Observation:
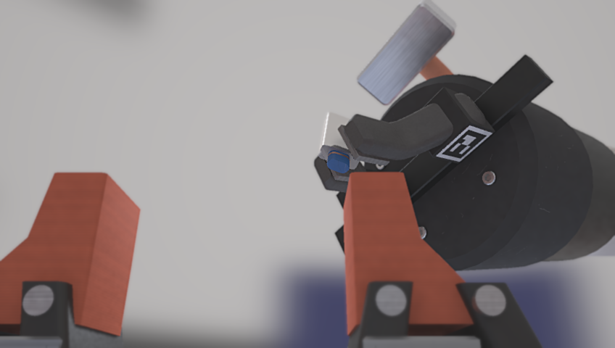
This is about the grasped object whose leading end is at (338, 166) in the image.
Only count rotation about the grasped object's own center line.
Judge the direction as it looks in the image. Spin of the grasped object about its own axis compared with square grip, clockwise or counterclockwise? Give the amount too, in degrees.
Counterclockwise, 16.0 degrees
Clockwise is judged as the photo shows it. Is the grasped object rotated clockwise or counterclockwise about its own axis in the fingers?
Counterclockwise
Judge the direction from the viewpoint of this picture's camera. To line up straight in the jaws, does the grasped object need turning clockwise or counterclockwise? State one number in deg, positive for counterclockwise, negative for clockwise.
-16.0
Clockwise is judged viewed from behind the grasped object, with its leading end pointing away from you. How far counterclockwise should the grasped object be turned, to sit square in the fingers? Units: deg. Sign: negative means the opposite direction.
+16.0
